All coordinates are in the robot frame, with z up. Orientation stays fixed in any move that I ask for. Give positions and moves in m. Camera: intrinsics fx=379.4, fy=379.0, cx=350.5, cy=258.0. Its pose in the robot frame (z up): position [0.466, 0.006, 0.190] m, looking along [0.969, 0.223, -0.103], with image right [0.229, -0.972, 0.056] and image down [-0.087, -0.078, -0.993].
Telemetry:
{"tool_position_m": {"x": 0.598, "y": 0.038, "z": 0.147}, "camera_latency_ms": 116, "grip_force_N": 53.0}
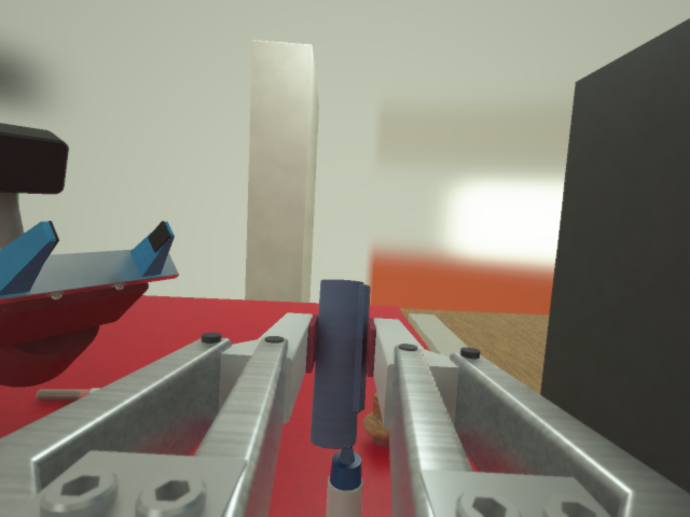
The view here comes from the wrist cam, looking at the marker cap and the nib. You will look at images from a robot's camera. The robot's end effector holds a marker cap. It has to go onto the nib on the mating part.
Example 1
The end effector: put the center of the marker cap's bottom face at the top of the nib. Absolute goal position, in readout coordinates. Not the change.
{"x": 0.600, "y": 0.033, "z": 0.145}
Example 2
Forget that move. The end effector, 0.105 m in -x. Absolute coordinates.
{"x": 0.493, "y": 0.038, "z": 0.147}
